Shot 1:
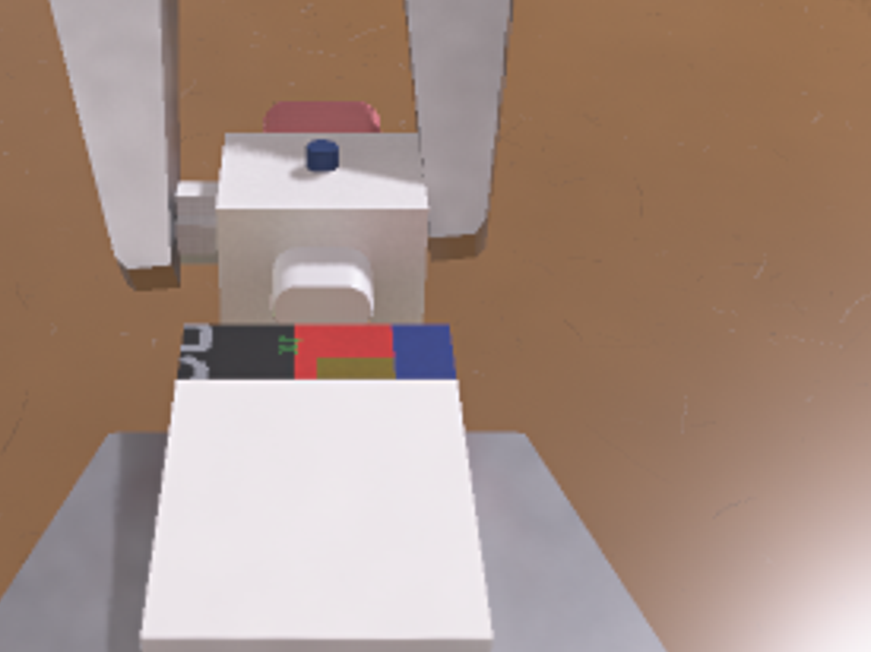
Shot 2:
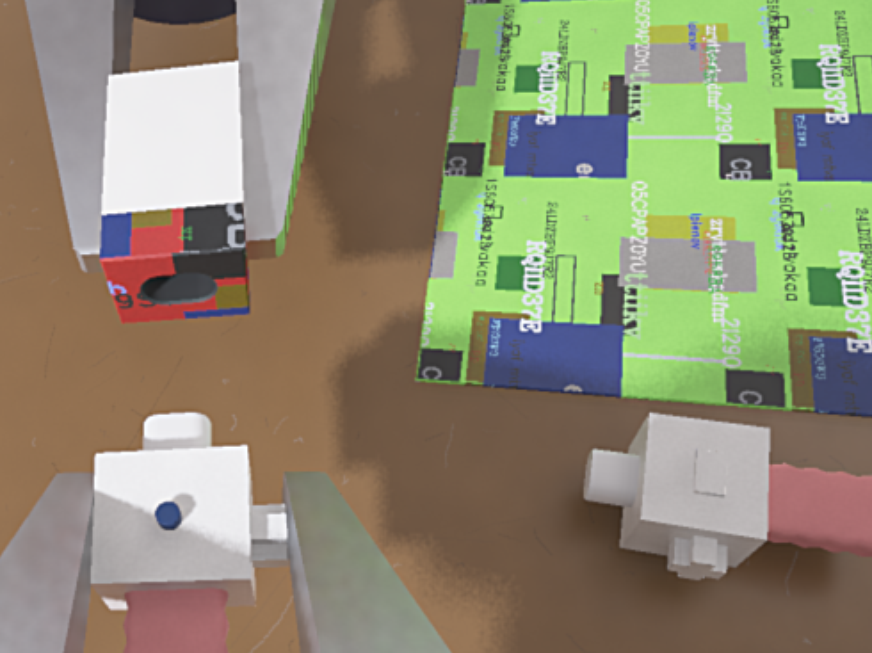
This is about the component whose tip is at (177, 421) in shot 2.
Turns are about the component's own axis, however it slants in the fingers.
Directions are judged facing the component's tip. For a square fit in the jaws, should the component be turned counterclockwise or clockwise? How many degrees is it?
Counterclockwise, 7°
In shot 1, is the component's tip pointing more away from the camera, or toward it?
Toward
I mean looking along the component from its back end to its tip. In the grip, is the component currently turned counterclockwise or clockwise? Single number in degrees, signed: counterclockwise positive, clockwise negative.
7
